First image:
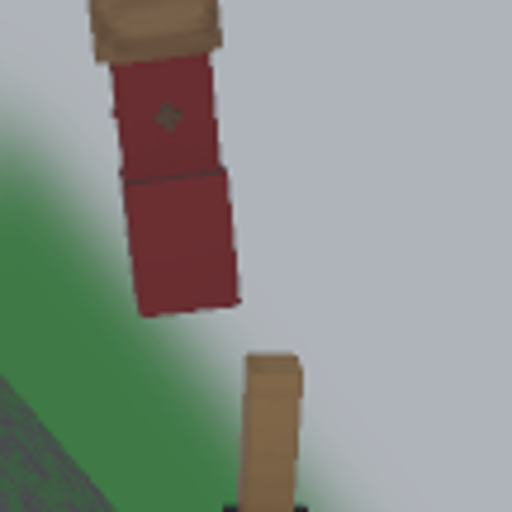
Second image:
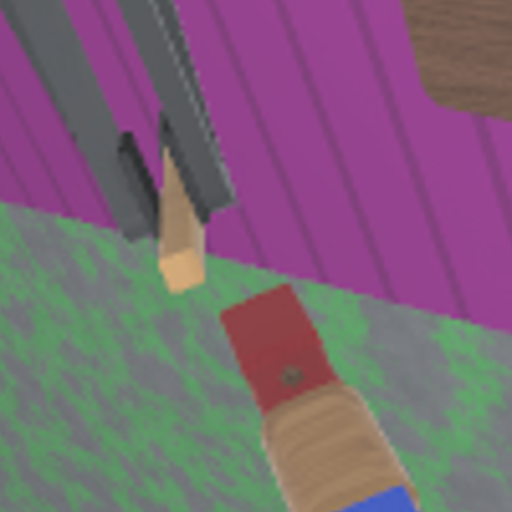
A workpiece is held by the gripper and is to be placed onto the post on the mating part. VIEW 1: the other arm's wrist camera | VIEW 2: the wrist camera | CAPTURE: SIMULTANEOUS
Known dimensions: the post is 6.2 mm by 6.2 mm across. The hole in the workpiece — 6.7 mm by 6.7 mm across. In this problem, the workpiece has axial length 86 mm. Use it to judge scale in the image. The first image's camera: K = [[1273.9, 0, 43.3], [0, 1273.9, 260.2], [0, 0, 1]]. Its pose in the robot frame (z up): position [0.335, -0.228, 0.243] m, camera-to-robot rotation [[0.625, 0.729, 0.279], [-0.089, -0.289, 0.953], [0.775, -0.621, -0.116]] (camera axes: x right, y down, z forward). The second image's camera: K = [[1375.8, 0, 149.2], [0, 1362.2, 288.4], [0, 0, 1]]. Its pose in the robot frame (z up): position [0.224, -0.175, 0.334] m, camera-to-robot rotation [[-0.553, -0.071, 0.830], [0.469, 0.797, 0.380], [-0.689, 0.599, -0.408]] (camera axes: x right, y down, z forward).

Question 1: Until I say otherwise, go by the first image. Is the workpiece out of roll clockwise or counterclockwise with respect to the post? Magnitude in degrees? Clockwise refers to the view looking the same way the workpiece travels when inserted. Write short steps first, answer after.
Across its leading end, its midline runs from (136, 304) to (234, 292)
Matched to the post, that would run from (136, 304) to (235, 292)
So it's rolled about 0°
So: 0°

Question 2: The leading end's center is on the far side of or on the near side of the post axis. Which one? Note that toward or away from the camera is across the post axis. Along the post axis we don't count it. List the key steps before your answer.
The first image: leading end at (185, 298), post at (274, 363)
The second image: leading end at (266, 327), post at (182, 271)
Let g be the gap along the axis, d the offset away from the first image's camera, and s the offset to the right in the first image
s ≈ -11.1 mm
In the first image it looks 7.3 mm out along the axis: 0.91 g + 0.41 d + 0.02 s = 7.3
In the second image it looks 9.0 mm out along the axis: 0.37 g + 0.9 d + 0.22 s = 9.0
Solving: g = 3.1 mm, d = 11.4 mm
So: Far side

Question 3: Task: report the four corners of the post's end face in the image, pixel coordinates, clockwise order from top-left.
(243, 352), (295, 352), (305, 375), (251, 375)

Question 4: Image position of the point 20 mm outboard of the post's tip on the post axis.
(285, 201)

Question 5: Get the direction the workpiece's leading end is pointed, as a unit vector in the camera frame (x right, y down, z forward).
[0.13, 0.96, 0.26]

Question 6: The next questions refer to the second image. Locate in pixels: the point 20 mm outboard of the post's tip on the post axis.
(182, 321)

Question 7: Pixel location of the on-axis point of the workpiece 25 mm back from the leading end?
(303, 402)

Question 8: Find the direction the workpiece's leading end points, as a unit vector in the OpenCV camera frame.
[-0.13, -0.41, 0.90]

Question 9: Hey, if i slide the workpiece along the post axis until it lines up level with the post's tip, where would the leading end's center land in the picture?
(265, 319)

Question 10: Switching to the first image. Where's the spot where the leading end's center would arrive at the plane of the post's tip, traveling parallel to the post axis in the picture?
(184, 320)

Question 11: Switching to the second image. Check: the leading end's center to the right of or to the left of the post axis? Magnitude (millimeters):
12.8 mm right

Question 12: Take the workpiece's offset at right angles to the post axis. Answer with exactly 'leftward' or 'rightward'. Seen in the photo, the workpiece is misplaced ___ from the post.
rightward
